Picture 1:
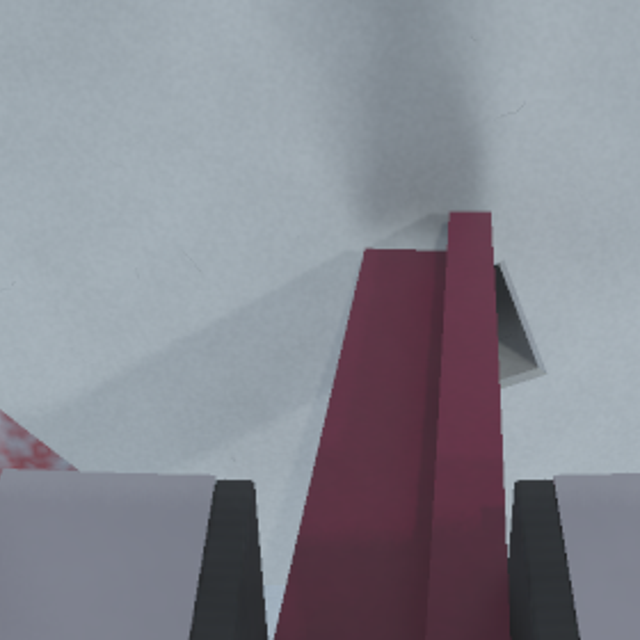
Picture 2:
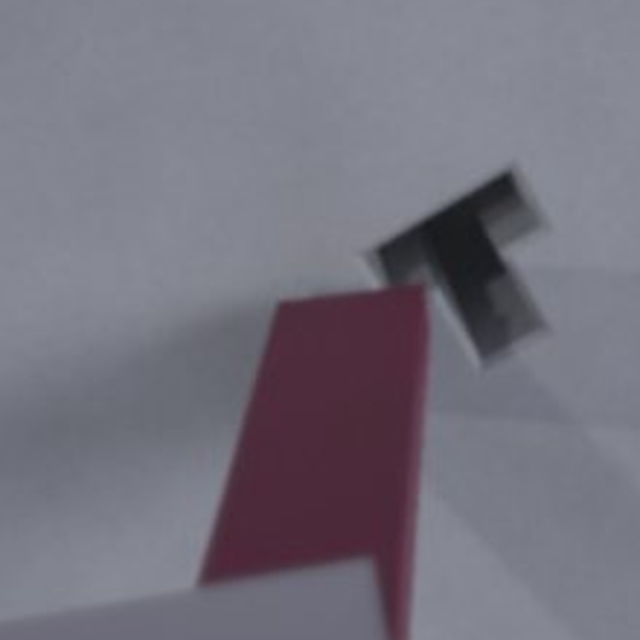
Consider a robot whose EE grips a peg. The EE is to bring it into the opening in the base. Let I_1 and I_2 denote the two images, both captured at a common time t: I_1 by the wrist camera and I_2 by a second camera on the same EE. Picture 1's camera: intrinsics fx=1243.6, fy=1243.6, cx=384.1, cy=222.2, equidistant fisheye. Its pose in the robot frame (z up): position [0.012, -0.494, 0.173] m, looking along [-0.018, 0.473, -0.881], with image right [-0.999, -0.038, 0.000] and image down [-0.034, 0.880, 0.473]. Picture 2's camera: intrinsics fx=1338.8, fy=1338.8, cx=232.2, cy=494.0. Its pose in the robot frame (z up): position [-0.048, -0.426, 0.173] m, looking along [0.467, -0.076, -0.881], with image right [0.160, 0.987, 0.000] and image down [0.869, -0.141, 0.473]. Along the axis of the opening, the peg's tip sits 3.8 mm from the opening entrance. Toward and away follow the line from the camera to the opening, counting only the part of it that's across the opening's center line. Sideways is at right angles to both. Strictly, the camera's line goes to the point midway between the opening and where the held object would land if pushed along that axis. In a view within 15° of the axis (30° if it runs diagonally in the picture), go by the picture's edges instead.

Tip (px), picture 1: (426, 269)
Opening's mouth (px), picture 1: (457, 340)
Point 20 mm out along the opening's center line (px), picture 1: (465, 440)
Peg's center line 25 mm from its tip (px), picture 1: (418, 360)
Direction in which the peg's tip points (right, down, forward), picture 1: [0.06, -0.32, 0.95]
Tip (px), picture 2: (361, 357)
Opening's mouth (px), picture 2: (475, 283)
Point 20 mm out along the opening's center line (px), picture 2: (511, 360)
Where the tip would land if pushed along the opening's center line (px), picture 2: (358, 343)
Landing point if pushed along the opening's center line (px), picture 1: (425, 253)
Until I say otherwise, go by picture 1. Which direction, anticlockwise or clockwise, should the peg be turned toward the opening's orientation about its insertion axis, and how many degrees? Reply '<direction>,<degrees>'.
anticlockwise,21
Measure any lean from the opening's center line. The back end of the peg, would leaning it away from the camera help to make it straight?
Yes
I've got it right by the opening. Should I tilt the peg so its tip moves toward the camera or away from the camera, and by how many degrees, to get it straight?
Tip toward the camera, 10°
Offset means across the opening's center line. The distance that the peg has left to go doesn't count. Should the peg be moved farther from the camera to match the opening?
Yes
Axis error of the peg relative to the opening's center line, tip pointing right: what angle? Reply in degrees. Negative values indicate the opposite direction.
3
